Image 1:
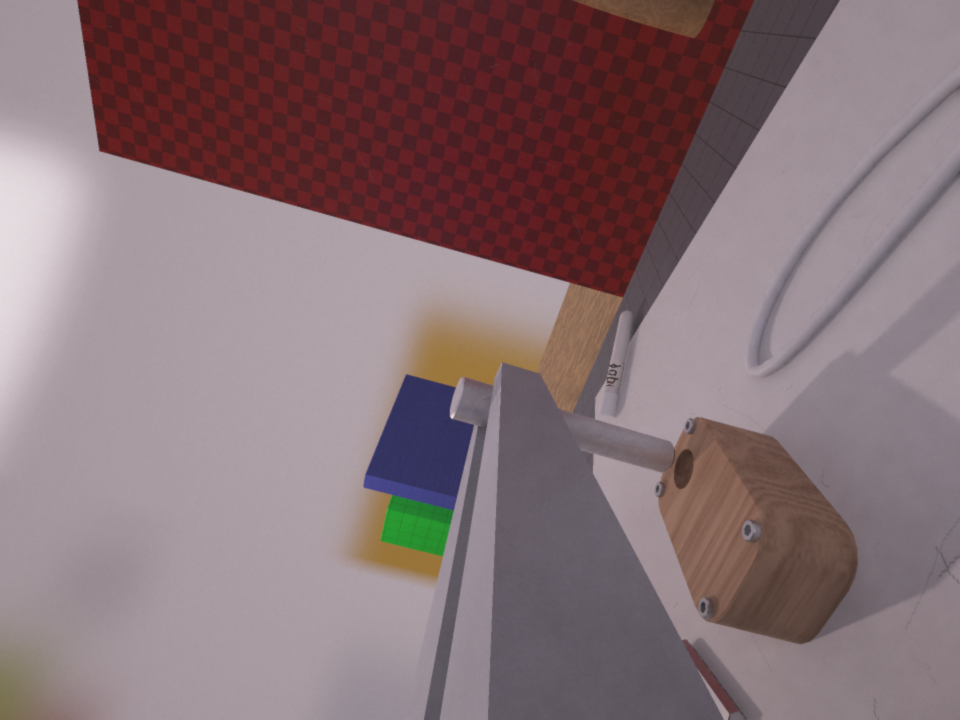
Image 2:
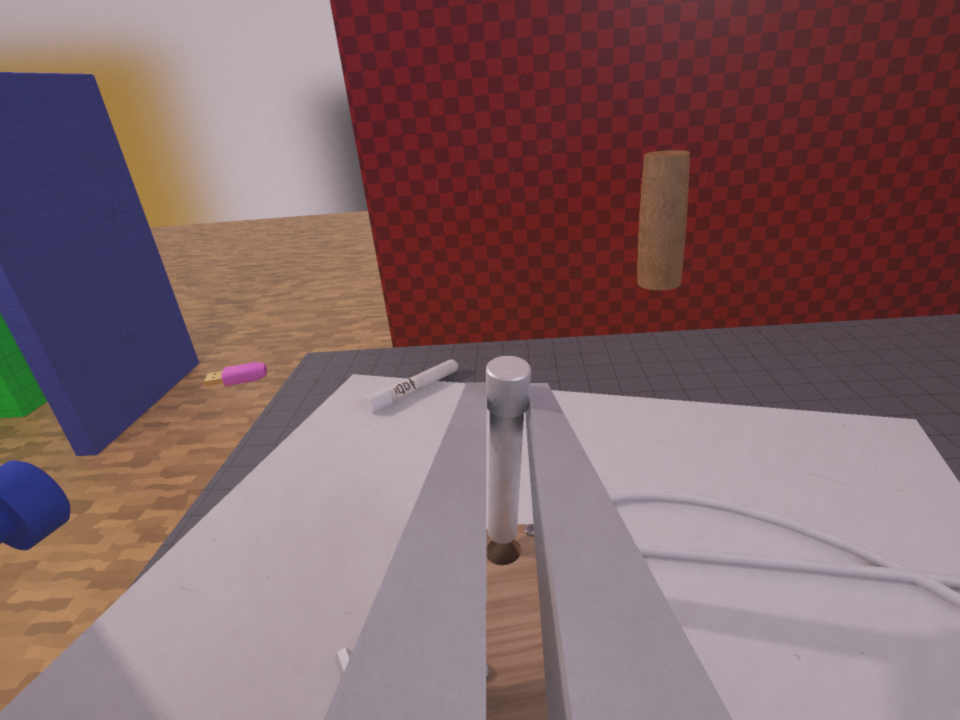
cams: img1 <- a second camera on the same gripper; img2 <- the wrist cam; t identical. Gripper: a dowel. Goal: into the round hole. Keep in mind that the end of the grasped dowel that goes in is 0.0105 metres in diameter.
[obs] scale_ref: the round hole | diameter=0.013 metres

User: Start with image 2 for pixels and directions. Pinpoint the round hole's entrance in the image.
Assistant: (503, 550)

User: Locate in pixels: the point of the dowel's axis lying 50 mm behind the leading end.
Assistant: (506, 426)

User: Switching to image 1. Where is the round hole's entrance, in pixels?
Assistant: (683, 468)

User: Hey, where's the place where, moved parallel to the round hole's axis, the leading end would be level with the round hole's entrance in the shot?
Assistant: (681, 460)

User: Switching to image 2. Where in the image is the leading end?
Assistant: (502, 533)

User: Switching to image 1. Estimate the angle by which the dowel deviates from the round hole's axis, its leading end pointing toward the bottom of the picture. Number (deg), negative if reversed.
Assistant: +1

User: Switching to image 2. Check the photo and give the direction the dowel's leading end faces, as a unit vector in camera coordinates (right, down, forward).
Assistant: [-0.01, 0.85, 0.53]

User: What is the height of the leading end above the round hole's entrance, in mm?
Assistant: 5 mm

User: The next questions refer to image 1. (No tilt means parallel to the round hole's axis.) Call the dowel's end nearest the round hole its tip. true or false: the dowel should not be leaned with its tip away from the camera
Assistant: true

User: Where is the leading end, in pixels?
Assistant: (667, 457)

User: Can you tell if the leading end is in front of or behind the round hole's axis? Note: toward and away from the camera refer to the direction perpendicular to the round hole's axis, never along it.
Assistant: Behind

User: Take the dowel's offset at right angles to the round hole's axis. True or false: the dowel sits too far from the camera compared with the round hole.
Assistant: True

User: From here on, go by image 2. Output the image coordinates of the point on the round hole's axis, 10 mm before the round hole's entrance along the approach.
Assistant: (501, 529)

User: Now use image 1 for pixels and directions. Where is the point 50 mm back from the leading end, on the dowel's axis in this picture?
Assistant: (524, 416)

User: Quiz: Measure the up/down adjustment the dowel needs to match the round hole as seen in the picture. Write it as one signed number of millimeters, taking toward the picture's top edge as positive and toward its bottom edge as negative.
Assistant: -2 mm

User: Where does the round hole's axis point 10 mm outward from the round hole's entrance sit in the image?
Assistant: (653, 460)

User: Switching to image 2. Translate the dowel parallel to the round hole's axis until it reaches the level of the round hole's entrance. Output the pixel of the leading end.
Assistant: (503, 543)

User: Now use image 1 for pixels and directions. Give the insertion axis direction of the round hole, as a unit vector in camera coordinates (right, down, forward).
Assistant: [0.96, 0.26, 0.05]

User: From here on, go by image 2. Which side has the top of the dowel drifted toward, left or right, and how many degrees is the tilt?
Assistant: Right, 5°

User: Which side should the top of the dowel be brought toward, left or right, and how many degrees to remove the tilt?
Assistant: Left, 5°
